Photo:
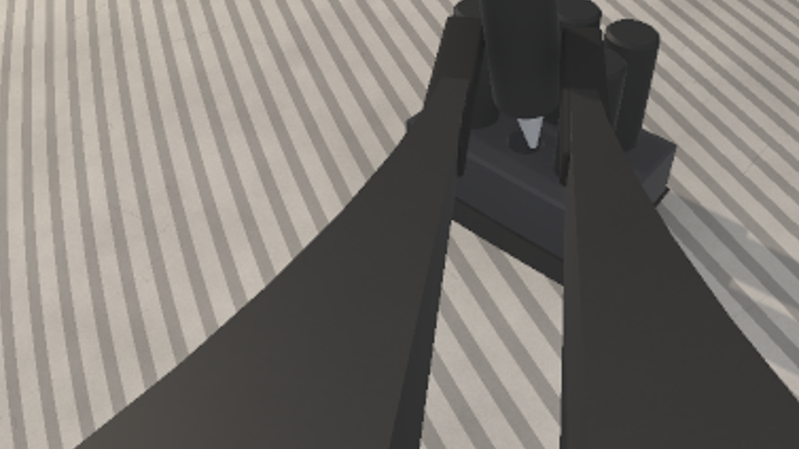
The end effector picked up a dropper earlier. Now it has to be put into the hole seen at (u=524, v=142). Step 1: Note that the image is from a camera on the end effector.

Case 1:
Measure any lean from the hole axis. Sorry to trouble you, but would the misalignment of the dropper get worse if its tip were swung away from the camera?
Yes
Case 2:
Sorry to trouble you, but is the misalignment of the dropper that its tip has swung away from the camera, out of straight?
Yes
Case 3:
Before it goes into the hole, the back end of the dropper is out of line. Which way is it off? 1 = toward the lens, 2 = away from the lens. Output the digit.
1
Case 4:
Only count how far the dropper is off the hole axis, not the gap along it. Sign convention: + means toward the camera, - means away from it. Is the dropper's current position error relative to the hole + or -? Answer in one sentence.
The error is +.
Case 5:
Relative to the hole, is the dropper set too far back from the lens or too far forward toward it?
Too far forward toward the lens, 33.3 mm.
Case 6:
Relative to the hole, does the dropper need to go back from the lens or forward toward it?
Back from the lens, 33.3 mm.
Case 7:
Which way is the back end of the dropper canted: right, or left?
It's canted left.
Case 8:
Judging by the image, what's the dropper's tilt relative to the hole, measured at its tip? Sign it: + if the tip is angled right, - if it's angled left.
8°
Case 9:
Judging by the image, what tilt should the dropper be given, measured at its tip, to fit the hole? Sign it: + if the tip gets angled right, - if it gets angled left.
-8°
